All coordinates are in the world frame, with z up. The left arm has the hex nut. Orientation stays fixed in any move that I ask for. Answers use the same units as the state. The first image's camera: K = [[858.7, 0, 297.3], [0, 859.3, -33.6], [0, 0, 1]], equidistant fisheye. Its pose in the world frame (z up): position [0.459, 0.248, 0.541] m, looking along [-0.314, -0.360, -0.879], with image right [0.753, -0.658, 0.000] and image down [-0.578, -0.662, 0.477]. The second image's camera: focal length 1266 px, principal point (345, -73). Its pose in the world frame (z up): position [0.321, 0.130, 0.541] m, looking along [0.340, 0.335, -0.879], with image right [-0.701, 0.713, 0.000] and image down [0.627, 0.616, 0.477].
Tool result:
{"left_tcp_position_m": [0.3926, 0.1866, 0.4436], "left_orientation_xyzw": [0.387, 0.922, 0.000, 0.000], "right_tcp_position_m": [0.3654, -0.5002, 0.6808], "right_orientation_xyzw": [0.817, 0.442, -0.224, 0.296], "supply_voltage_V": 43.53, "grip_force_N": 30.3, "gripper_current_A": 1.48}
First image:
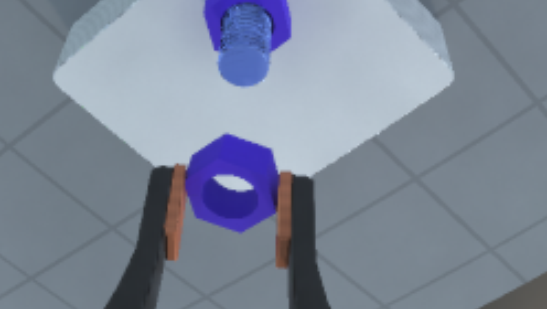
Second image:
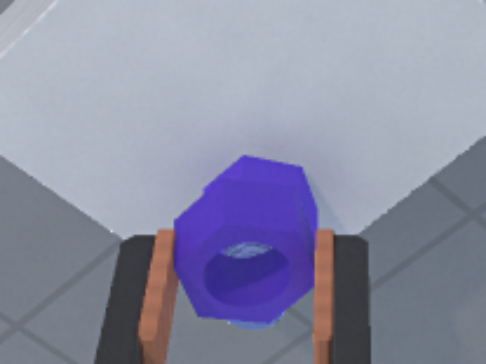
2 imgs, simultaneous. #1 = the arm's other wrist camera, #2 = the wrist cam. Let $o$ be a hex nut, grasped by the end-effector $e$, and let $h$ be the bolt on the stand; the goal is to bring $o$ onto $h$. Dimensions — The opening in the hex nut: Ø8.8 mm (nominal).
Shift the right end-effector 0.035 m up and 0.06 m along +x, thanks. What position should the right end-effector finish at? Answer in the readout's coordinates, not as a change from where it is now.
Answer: [0.4254, -0.5002, 0.7158]
